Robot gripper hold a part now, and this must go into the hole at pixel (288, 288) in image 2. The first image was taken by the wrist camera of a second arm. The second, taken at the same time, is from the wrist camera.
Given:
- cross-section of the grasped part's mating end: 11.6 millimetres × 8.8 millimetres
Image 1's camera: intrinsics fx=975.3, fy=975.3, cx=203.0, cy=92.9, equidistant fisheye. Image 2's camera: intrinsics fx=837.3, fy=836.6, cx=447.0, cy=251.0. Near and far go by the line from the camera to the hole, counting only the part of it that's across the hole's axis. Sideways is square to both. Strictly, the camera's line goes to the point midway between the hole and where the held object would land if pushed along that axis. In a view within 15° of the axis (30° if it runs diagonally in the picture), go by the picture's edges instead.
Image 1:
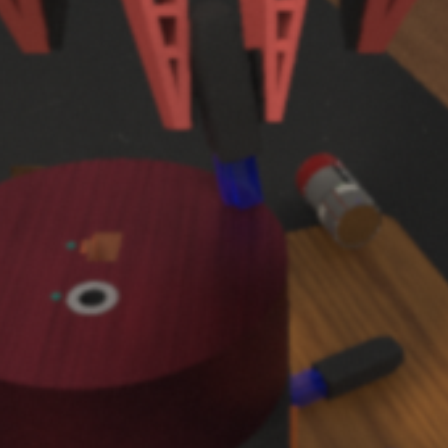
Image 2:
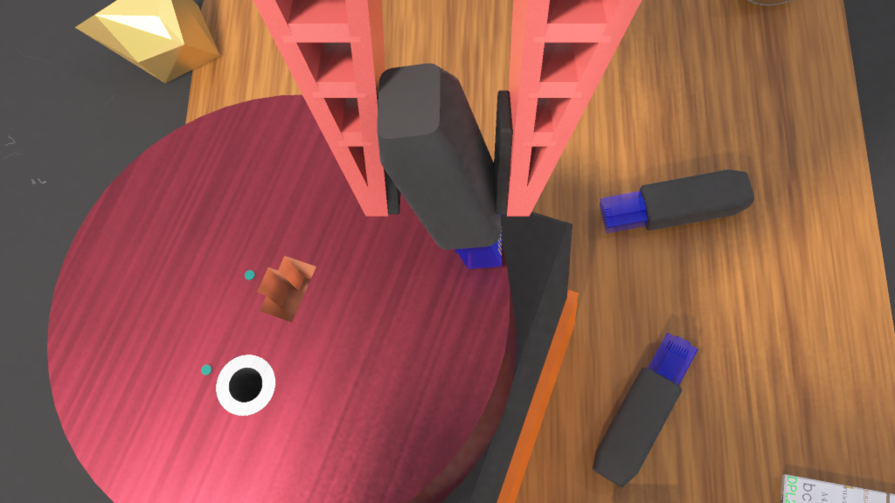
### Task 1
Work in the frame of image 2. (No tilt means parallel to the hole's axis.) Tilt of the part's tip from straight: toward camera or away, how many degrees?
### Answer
Toward, 6°
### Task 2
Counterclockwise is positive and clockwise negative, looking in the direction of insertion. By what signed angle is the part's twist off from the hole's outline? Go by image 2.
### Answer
+21°
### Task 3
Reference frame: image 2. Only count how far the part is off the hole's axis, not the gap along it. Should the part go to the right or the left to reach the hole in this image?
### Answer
The left
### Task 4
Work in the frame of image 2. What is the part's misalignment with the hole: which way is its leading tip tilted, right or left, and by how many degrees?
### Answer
Right, 5 degrees
